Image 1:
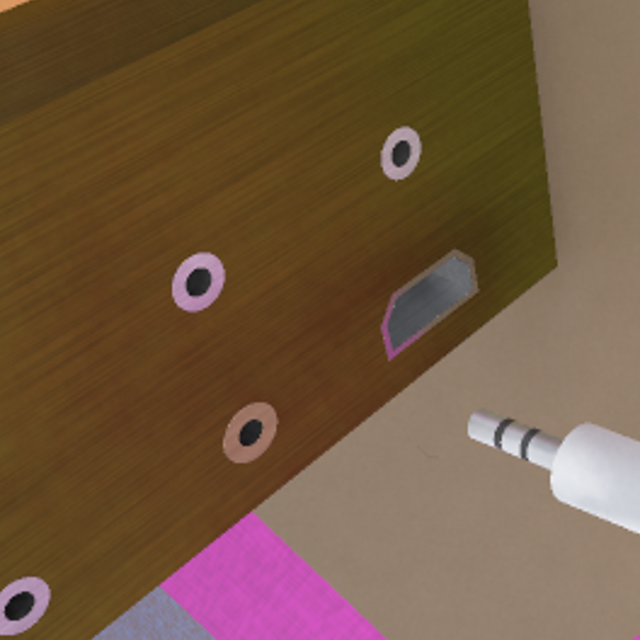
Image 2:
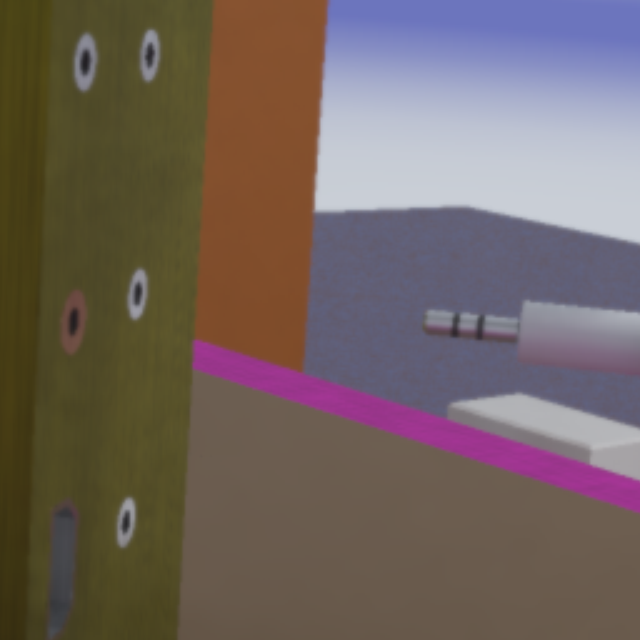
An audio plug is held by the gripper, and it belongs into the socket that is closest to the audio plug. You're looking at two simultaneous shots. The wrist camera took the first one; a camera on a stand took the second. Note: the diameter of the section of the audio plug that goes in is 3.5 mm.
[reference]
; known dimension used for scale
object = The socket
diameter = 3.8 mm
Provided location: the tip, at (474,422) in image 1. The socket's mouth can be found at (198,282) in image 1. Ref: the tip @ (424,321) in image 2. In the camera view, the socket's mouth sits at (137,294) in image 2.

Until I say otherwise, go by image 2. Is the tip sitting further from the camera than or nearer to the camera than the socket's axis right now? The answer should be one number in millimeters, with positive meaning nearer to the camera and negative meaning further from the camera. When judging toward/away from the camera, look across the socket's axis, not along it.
0.7

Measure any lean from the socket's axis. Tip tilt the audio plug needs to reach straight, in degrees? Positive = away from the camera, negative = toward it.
+5°

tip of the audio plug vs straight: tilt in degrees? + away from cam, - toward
-5°
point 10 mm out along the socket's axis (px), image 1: (259,310)
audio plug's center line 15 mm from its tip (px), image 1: (585,465)
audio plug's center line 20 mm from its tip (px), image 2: (563,336)
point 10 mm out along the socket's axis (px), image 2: (203,301)
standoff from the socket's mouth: 42.9 mm
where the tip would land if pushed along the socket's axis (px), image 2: (136,288)
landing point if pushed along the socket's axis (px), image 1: (193,289)
